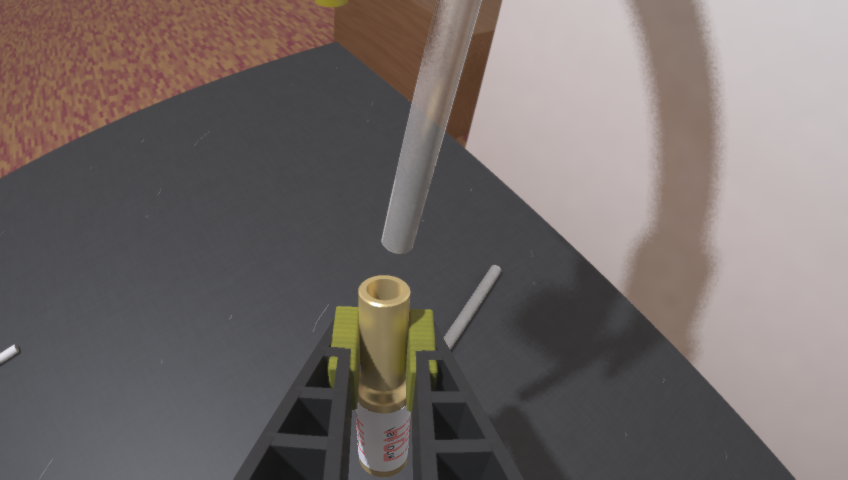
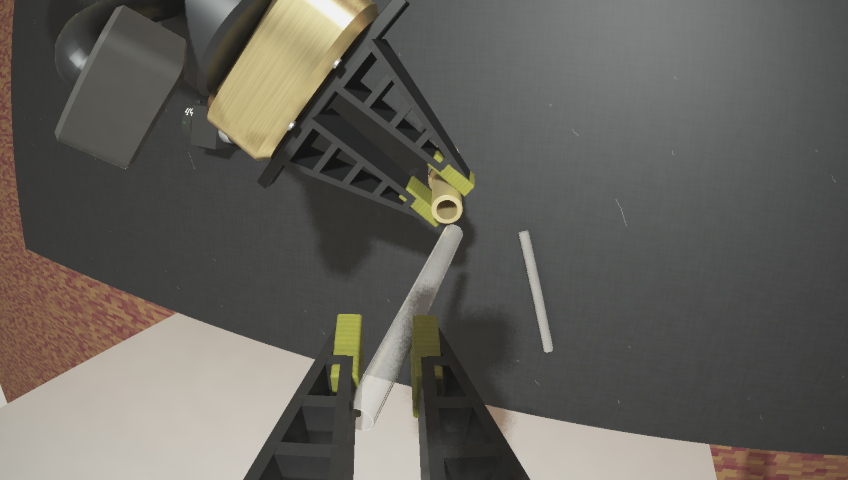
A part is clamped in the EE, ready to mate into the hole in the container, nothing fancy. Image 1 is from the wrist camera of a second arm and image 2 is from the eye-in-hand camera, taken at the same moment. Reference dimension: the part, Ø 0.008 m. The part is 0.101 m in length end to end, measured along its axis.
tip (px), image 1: (397, 242)
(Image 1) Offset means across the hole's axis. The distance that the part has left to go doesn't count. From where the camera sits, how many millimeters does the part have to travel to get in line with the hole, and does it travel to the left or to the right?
2.9 mm, to the left
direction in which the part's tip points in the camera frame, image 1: [-0.22, 0.73, 0.64]
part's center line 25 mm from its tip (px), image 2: (438, 263)
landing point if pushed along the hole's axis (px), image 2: (452, 222)
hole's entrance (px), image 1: (384, 289)
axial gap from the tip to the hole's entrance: 10.3 mm
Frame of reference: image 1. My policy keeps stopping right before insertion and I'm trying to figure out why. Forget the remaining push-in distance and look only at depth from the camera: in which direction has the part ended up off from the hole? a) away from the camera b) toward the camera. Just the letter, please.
a
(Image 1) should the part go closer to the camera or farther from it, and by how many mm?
closer to the camera, 5.6 mm
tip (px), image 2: (453, 233)
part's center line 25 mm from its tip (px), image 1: (418, 158)
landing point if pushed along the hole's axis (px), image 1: (396, 276)
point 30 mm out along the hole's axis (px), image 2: (448, 243)
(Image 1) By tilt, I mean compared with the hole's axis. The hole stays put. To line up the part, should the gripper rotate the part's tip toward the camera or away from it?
Rotate the tip 11.1° toward the camera.
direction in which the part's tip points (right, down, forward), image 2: [0.27, -0.44, 0.86]
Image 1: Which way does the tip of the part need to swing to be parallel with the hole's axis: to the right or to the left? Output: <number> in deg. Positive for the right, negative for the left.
8.6
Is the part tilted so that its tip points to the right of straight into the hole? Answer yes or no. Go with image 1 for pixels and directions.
no
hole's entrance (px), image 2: (447, 209)
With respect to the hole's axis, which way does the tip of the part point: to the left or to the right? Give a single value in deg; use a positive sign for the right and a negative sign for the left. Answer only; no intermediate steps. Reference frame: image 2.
13.9
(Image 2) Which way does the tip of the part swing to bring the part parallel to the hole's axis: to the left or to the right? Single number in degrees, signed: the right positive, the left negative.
-13.9
